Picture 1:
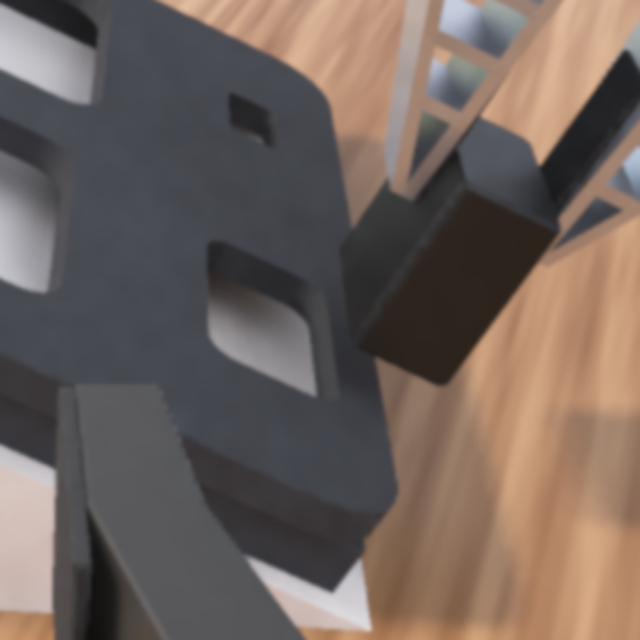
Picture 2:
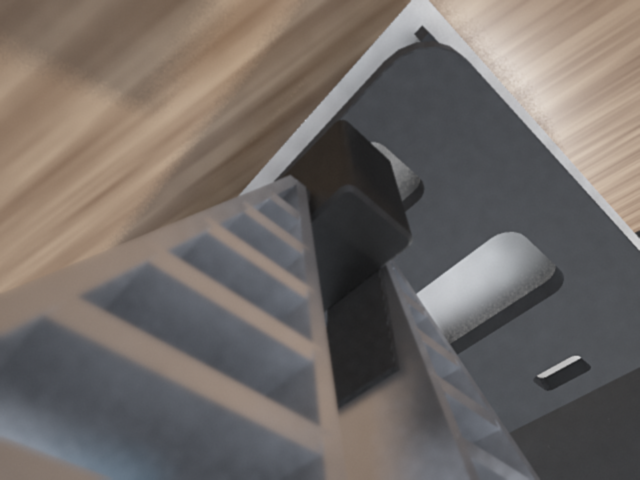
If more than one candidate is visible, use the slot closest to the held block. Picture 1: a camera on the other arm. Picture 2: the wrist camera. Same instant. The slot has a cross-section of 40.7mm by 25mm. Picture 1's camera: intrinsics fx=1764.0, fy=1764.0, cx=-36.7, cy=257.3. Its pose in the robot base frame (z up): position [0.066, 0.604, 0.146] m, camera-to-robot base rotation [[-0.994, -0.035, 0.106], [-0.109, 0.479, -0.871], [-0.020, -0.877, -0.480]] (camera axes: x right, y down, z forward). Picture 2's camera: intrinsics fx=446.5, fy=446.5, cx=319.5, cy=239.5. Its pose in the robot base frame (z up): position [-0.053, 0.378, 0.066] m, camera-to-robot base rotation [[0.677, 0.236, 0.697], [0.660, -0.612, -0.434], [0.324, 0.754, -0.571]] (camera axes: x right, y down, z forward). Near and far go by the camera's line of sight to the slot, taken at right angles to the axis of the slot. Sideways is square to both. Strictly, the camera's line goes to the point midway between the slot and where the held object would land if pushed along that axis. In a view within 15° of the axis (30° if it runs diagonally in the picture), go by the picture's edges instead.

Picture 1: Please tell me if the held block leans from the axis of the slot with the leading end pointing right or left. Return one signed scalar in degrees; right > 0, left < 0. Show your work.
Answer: Leading end at (388, 317)
30 mm back along its center line: (486, 179)
If it were straight, that would be at (486, 179)
The difference has a component of 0.0 px left
At about 6.24 px/mm, that's 0.0 / 6.24 = 0.0 mm
Its rear end leans asin(0.0 / 30) = 0° that way
Final answer: 0

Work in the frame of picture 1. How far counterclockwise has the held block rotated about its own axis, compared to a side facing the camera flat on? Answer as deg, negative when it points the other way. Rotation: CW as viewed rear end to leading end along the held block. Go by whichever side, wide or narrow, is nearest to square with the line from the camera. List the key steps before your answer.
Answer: Across its leading end, its midline runs from (345, 296) to (431, 338)
Square to the camera, that would run from (347, 289) to (431, 345)
So it's rolled about 20° counterclockwise
Final answer: 20
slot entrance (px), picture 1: (270, 316)
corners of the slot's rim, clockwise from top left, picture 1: (206, 233), (324, 288), (341, 408), (209, 347)
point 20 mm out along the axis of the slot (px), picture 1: (328, 227)
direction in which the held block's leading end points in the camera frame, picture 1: [-0.42, 0.77, 0.48]
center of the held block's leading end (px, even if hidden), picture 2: (321, 185)
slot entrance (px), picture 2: (352, 209)
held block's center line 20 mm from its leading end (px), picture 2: (321, 228)
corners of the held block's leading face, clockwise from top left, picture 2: (341, 119), (390, 163), (304, 241), (256, 206)
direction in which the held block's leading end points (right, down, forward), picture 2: [0.01, -0.57, 0.82]
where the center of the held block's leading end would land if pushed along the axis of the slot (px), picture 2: (321, 166)
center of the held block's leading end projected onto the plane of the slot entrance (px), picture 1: (353, 367)
